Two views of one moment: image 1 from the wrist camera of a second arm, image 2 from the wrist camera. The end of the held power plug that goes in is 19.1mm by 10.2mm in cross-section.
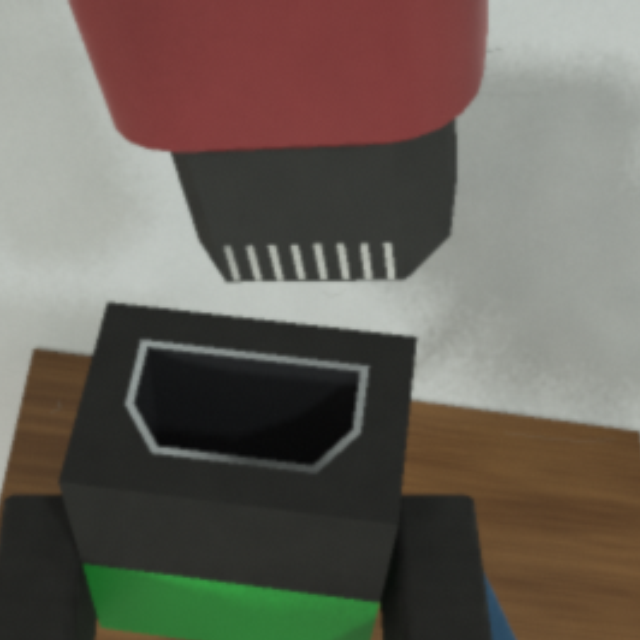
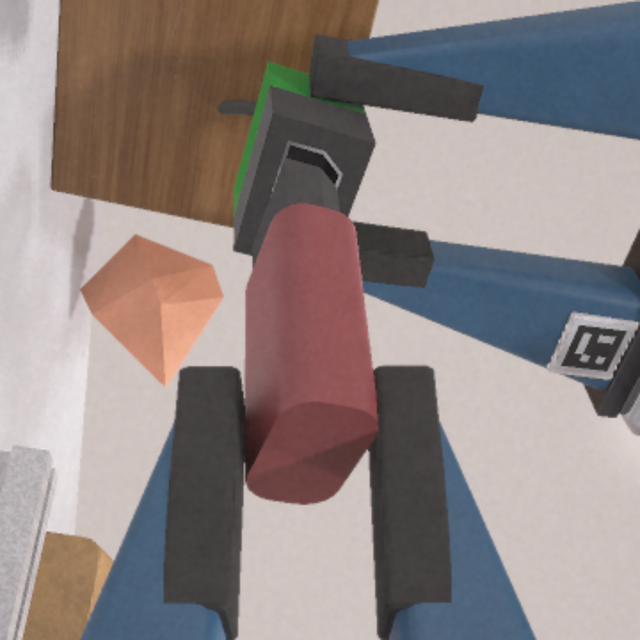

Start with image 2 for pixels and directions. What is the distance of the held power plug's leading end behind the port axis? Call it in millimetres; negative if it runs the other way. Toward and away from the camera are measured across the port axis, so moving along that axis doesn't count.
-7
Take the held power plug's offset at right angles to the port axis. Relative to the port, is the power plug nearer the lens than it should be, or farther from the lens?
Nearer
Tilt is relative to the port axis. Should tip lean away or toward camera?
away
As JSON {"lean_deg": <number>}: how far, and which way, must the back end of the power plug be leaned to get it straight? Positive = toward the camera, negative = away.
{"lean_deg": 11}
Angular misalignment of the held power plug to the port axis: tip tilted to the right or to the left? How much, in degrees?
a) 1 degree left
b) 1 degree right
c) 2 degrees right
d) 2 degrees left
c
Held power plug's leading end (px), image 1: (323, 230)
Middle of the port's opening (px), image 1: (244, 406)
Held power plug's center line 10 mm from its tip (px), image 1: (303, 121)
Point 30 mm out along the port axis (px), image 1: (242, 120)
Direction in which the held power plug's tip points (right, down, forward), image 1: [0.20, 0.44, 0.88]
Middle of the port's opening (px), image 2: (301, 199)
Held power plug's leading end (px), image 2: (295, 210)
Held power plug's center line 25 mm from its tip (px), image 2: (301, 311)
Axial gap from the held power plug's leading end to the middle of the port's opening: 18 mm
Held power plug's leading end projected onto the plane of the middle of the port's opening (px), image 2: (290, 168)
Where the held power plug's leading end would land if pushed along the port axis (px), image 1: (311, 378)
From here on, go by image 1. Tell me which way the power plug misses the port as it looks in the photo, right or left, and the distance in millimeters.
Right, 6 millimeters
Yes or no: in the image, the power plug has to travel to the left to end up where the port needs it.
Yes
